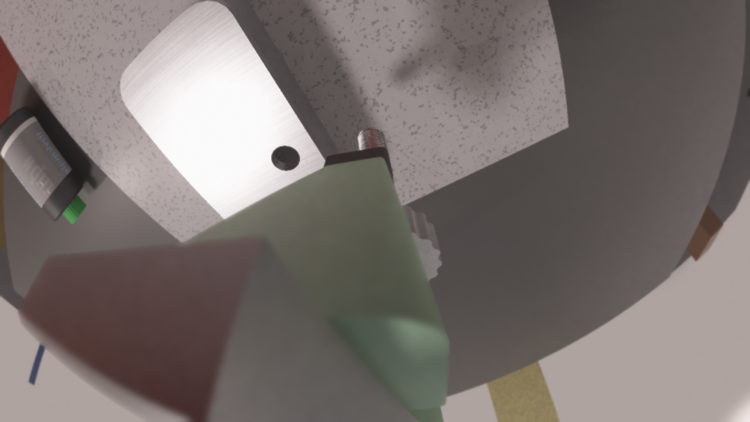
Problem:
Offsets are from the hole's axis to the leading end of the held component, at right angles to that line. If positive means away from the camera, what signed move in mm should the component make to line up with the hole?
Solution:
+10 mm

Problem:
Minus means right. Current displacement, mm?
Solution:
-37 mm

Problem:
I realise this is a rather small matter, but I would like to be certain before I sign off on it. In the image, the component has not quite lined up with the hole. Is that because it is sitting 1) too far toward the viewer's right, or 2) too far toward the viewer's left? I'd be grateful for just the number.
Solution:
1

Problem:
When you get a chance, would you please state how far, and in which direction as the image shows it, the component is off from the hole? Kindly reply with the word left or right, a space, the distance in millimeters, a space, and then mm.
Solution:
right 37 mm
